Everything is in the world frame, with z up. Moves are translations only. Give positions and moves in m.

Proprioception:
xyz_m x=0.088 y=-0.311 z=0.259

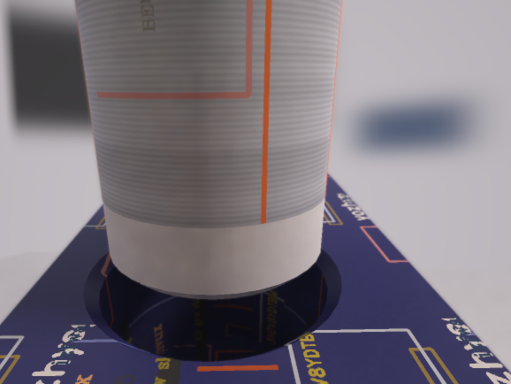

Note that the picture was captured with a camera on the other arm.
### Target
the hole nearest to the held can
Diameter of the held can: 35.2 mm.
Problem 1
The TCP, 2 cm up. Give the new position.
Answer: x=0.088 y=-0.311 z=0.279
